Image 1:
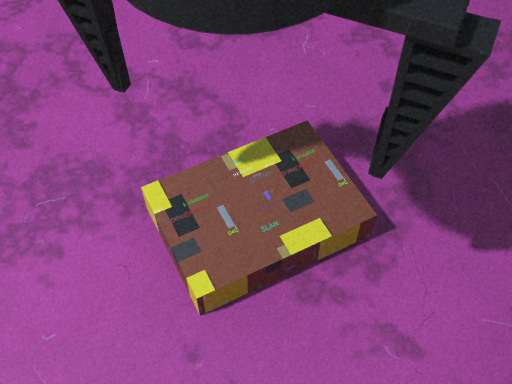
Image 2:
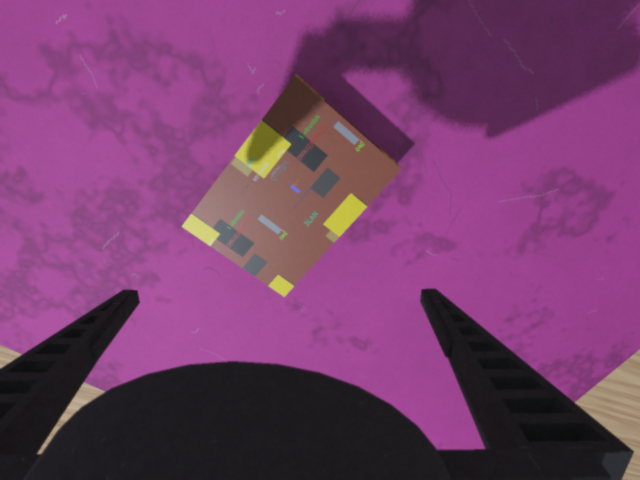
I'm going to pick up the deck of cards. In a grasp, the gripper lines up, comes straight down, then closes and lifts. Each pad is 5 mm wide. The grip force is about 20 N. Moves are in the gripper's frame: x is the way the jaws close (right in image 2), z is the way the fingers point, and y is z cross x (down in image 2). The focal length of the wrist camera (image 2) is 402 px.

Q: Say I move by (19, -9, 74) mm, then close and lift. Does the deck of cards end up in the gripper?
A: No.

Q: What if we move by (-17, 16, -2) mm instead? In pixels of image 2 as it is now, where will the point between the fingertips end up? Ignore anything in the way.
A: (230, 340)
